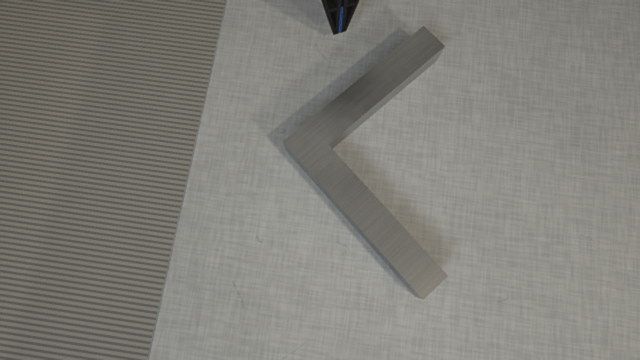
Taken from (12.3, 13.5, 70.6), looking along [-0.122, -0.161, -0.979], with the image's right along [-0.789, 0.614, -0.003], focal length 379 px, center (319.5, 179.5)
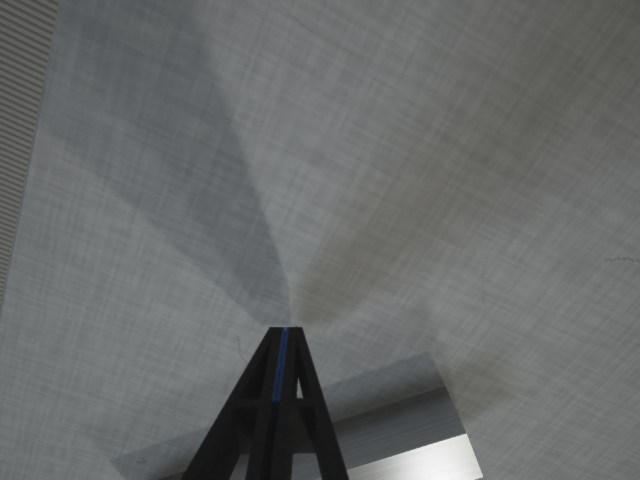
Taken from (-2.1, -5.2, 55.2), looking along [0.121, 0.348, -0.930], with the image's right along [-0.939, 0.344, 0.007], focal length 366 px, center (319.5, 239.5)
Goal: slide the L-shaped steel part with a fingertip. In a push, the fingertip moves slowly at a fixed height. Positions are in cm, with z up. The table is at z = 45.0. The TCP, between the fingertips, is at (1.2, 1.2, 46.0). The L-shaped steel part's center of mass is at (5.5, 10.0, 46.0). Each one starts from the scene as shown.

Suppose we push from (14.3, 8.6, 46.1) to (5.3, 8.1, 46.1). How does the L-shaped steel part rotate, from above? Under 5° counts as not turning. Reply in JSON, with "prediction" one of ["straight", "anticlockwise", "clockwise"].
{"prediction": "clockwise"}

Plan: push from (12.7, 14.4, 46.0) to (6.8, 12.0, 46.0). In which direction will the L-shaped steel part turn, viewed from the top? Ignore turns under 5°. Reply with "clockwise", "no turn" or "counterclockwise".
counterclockwise

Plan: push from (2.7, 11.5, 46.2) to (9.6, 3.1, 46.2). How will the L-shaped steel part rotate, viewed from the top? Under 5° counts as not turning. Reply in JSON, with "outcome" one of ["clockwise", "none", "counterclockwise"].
{"outcome": "counterclockwise"}

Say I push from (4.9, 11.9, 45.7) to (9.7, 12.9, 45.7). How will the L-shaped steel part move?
It slides, and turns clockwise by about 15° (seen from above).

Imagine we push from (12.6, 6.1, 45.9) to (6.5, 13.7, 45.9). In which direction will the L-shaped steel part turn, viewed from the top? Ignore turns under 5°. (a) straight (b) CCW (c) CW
b

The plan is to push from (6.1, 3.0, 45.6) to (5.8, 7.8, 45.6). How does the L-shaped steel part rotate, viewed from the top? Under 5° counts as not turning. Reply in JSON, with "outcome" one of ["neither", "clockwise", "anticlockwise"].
{"outcome": "neither"}

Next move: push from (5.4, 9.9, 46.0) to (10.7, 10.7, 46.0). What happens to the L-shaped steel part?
It slides along with almost no turn.

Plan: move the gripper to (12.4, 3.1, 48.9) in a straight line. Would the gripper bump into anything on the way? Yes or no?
No

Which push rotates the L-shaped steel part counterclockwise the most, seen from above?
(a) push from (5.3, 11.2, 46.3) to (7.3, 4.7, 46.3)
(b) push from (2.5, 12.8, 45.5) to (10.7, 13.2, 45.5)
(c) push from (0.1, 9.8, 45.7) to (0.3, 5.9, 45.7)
(c)
